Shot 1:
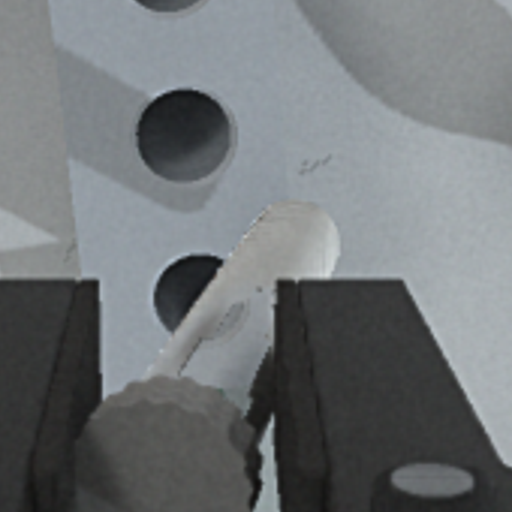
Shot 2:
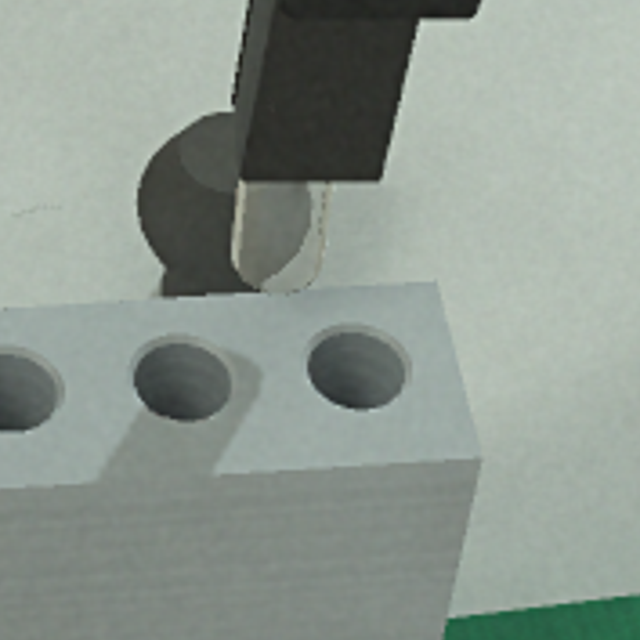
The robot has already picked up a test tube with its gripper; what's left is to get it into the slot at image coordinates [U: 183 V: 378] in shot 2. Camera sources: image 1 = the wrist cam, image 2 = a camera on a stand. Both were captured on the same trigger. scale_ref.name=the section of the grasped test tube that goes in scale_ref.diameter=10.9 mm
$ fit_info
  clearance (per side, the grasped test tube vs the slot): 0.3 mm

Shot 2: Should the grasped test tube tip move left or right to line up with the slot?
Left
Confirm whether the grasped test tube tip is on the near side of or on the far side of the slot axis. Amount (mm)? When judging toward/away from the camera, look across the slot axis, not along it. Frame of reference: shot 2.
Far side, 14.7 mm
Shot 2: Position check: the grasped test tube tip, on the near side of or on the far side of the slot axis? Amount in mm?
Far side, 14.7 mm
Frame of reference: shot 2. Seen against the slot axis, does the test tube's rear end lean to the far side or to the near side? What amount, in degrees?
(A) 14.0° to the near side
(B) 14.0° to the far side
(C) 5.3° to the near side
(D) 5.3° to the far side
A
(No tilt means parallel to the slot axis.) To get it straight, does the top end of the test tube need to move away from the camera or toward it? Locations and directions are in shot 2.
Away
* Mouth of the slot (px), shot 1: (184, 137)
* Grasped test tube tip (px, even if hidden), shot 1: (294, 242)
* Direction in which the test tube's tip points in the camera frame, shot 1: [0.15, -0.24, 0.96]
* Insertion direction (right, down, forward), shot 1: [-0.08, -0.31, 0.95]
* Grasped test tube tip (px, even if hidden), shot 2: (277, 256)
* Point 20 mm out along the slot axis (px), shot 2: (199, 271)
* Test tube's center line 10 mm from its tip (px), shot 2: (281, 219)
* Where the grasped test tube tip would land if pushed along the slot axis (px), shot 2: (271, 294)
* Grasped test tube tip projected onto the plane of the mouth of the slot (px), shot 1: (287, 227)
